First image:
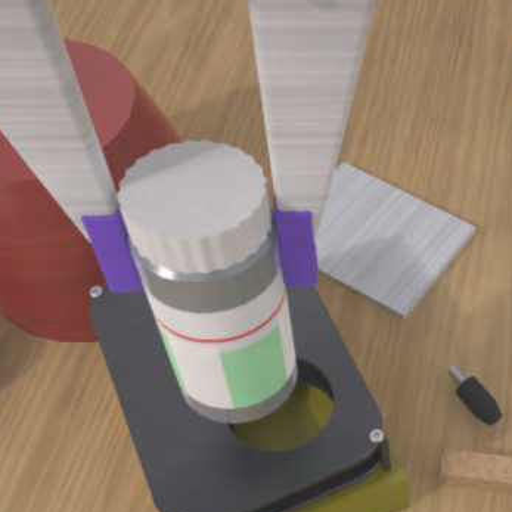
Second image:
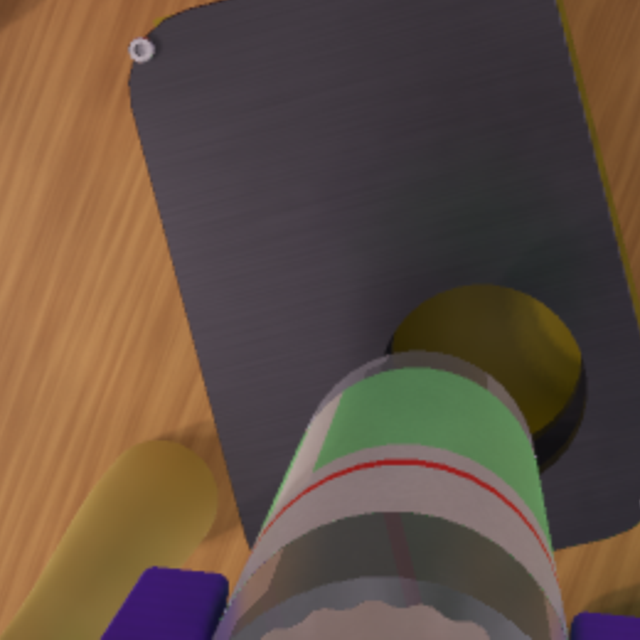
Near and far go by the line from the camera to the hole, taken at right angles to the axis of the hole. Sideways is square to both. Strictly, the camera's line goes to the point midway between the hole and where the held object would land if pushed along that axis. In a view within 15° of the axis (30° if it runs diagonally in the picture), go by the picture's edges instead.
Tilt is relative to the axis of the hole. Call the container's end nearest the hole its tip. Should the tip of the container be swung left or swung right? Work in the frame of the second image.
It should be swung right.
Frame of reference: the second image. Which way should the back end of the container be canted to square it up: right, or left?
It should be canted left.
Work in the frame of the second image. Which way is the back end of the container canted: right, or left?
It's canted right.
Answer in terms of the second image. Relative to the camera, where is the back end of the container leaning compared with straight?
Toward the camera
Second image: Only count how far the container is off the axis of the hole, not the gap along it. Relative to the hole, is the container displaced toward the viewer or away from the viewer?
Away from the viewer
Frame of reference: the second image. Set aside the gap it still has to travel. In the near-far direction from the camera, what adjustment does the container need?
Move it nearer the camera.
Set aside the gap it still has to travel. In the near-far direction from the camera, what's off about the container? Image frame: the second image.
It's too far from the camera.
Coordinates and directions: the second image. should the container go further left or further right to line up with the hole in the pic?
further right
